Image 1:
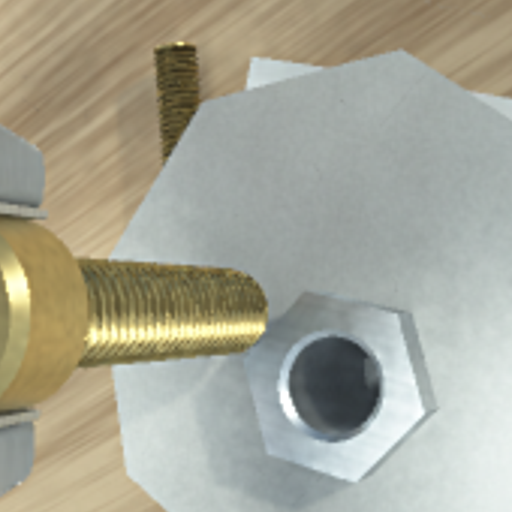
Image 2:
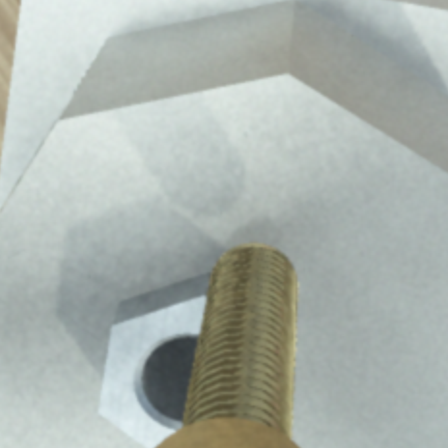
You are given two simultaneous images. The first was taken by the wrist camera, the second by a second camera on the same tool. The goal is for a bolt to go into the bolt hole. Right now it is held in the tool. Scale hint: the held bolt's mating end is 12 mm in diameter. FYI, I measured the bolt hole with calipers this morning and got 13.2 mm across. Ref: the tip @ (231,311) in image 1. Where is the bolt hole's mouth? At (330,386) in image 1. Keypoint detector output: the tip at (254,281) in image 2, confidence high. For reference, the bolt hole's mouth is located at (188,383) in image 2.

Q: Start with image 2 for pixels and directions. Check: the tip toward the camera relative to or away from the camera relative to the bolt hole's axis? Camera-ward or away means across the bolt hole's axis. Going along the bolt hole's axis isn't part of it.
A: Toward
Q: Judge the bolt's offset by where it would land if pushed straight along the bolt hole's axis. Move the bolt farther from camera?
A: Yes
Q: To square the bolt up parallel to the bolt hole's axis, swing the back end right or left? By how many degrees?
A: 0 degrees
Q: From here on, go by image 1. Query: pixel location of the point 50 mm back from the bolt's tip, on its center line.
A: (15,313)
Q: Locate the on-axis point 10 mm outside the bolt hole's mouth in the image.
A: (304,391)
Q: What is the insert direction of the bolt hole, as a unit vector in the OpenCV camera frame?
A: [0.56, -0.04, 0.83]
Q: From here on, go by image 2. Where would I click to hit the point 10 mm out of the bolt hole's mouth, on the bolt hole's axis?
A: (181,421)
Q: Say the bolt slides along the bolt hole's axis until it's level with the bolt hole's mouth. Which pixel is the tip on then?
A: (254,281)
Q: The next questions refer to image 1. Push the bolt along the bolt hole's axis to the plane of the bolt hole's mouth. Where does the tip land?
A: (231,311)
